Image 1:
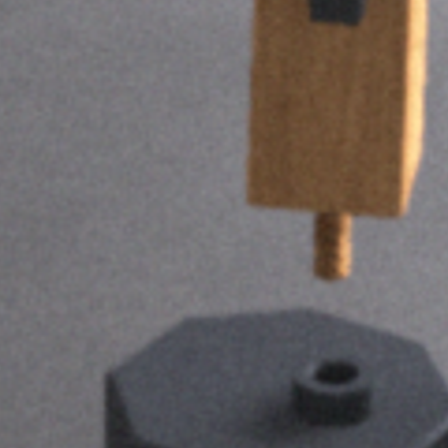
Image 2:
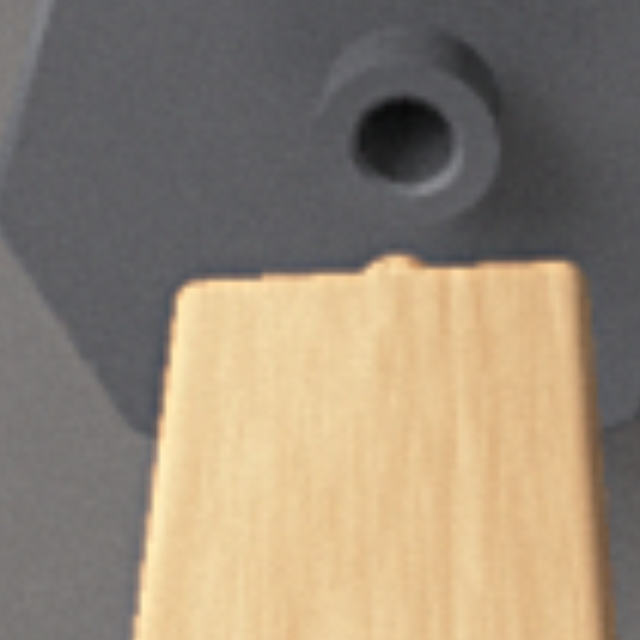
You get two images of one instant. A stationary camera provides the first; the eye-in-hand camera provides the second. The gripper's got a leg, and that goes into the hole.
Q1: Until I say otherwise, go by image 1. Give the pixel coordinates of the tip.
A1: [330, 273]

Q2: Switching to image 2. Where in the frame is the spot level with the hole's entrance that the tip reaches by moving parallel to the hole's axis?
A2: [416, 163]

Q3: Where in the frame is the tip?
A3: [399, 291]

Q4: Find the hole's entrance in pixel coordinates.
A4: [407, 146]

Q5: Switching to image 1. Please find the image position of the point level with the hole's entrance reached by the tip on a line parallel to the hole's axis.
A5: [324, 373]

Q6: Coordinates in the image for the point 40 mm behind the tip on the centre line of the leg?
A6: [338, 51]

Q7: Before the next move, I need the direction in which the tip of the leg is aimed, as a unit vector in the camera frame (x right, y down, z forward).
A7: [0.03, 0.79, 0.61]

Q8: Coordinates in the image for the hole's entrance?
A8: [333, 372]

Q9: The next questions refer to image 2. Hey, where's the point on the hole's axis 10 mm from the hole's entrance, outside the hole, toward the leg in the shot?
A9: [398, 209]

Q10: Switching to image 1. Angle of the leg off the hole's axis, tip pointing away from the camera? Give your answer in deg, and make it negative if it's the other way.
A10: 4

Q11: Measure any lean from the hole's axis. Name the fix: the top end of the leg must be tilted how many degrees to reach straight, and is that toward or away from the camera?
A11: 4 degrees away from the camera

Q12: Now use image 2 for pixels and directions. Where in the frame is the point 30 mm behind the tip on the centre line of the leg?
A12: [395, 553]

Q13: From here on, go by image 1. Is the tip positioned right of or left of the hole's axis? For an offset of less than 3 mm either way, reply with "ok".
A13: ok

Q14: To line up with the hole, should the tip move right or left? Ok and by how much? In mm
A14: Right, 1.6 mm

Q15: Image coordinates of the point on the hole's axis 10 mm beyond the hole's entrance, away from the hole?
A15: [336, 320]

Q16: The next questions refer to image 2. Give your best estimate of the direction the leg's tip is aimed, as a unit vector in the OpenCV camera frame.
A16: [-0.07, -0.56, 0.83]

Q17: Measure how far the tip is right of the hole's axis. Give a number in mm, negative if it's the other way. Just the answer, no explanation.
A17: 0.9

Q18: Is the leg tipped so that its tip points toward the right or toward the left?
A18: Its tip points toward the left.

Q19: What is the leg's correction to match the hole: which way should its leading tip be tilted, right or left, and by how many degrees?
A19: Right, 4 degrees
